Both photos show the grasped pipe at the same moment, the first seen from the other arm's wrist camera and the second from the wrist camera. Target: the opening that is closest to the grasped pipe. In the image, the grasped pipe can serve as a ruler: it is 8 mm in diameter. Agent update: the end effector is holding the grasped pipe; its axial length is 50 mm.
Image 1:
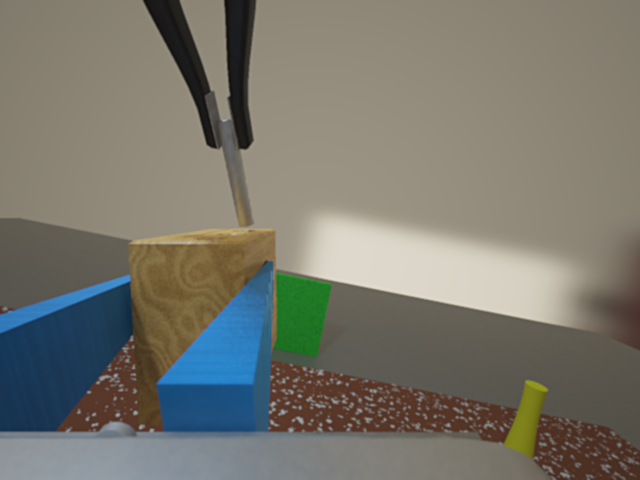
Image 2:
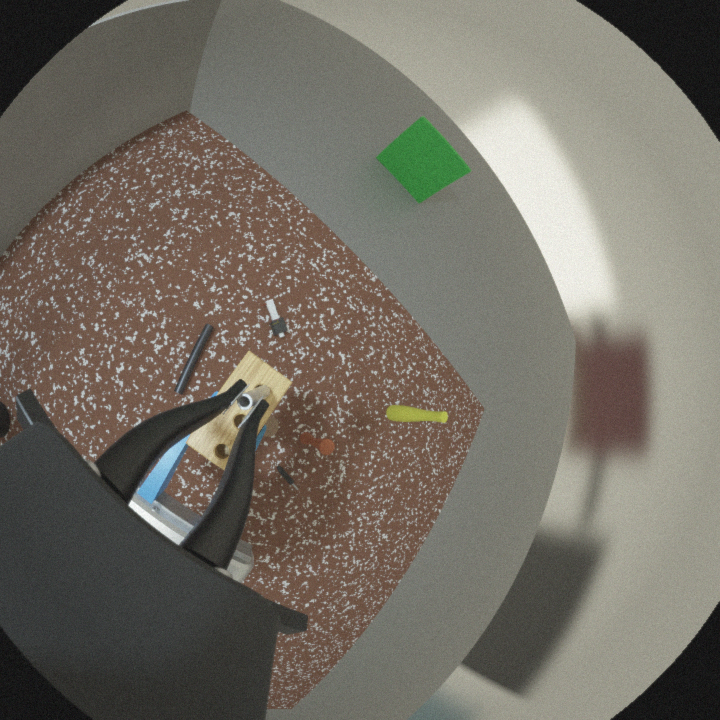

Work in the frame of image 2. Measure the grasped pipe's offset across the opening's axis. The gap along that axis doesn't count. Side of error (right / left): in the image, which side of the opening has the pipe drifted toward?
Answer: Right

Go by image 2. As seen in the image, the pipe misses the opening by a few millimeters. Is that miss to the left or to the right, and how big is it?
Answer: To the right, 2 mm

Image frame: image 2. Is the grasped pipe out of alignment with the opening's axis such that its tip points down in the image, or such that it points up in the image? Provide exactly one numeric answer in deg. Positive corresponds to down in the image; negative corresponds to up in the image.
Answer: -13

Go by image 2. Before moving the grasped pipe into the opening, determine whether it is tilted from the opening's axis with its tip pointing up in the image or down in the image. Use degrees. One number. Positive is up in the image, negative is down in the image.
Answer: 13

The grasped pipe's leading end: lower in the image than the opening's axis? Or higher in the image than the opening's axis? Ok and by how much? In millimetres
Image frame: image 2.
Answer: 0 mm

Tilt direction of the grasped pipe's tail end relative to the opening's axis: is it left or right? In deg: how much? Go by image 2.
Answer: Left, 15°

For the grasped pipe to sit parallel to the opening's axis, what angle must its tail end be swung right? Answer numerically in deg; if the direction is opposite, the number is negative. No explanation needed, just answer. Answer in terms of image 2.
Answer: 15
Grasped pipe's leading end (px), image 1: (246, 224)
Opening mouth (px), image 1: (243, 230)
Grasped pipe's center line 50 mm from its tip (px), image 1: (225, 120)
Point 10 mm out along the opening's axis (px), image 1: (243, 211)
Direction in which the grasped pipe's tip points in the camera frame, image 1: [0.09, 0.91, 0.41]
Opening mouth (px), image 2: (261, 391)
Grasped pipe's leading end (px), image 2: (264, 391)
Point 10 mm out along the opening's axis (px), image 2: (262, 390)
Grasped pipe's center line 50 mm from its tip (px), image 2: (244, 401)
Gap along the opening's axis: 3 mm
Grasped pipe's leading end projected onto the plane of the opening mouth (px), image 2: (263, 391)
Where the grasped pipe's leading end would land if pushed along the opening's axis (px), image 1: (246, 230)

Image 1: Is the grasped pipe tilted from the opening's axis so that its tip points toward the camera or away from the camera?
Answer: Away
